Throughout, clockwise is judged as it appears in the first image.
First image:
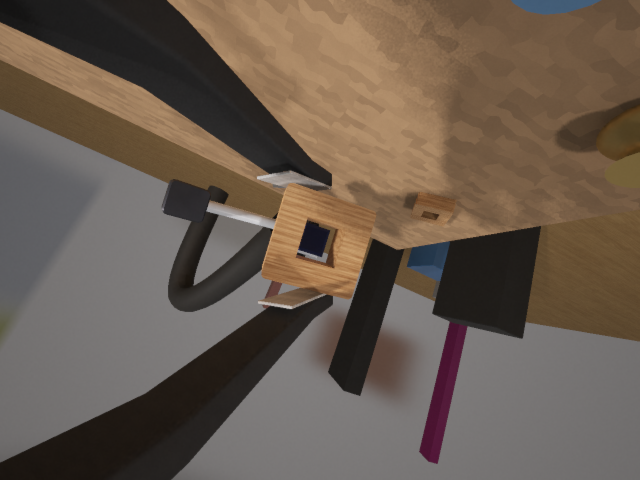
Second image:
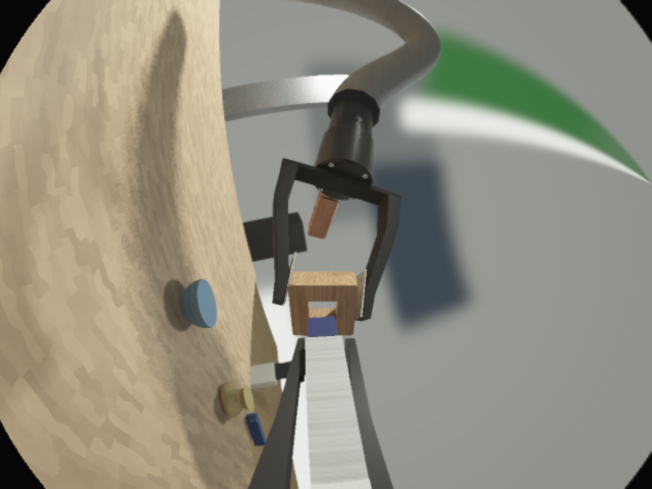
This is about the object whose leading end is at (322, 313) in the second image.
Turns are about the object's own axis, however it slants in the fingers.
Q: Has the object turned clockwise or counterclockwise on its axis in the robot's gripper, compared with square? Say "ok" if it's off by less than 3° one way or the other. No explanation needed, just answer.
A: clockwise
